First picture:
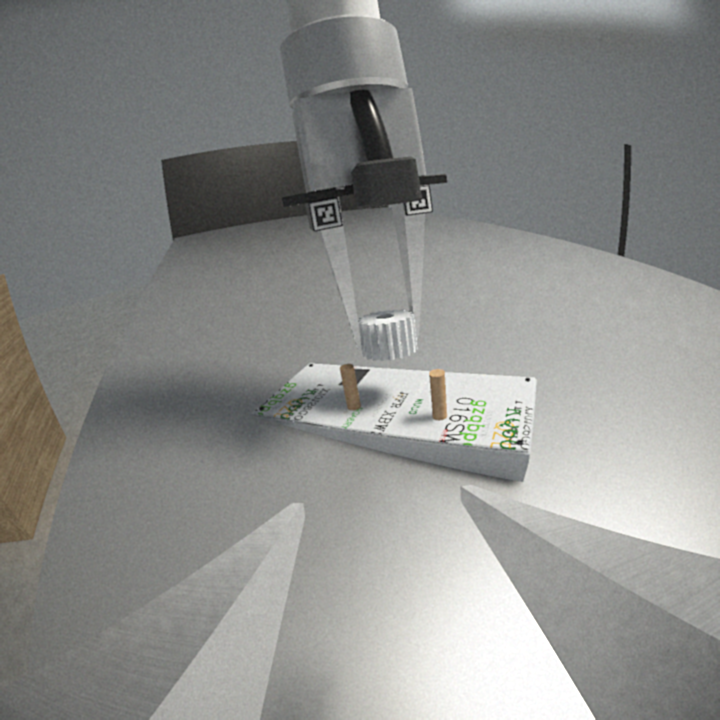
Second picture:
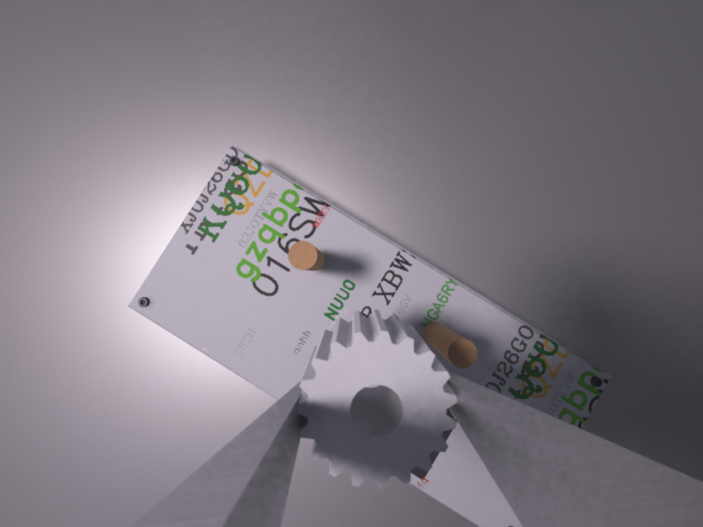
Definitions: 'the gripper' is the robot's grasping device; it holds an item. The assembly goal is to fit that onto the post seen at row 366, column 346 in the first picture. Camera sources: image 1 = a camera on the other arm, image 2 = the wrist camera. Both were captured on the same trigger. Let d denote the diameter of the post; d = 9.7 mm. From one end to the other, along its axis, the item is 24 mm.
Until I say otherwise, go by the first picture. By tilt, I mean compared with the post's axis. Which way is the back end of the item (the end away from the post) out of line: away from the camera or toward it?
Away from the camera
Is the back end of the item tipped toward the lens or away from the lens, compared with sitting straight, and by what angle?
Away from the lens, 5°
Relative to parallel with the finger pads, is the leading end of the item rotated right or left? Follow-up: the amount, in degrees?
left, 1 degree
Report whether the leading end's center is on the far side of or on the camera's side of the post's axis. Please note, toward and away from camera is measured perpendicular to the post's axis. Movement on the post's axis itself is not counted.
far side
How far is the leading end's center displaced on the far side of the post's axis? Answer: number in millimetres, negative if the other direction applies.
5.3
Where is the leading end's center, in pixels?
(389, 350)
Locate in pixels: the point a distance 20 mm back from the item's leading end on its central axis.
(385, 322)
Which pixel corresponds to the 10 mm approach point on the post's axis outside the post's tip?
(343, 353)
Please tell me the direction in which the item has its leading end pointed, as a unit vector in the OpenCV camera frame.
[0.15, 0.93, 0.32]
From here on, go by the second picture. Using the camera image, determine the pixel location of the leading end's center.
(370, 368)
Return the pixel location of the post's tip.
(462, 353)
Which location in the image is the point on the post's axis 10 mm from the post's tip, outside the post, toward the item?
(475, 362)
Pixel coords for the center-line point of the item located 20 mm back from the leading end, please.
(375, 401)
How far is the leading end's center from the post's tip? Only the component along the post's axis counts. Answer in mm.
4.0 mm
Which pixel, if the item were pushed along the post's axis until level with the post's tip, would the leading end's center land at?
(369, 364)
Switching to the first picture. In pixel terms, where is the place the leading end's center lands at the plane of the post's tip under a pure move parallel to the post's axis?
(390, 356)
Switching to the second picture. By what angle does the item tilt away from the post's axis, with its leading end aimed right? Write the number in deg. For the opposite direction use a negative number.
1
